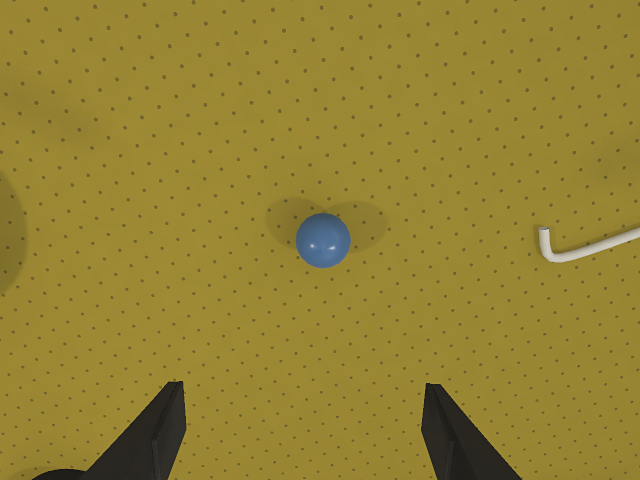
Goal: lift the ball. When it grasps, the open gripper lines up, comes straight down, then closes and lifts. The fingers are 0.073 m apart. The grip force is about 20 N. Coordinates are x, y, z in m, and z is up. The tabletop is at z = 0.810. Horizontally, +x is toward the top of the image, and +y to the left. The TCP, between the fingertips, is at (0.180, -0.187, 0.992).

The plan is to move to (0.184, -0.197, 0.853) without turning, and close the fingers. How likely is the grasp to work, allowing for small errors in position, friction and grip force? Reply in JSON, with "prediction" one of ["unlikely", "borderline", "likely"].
{"prediction": "unlikely"}
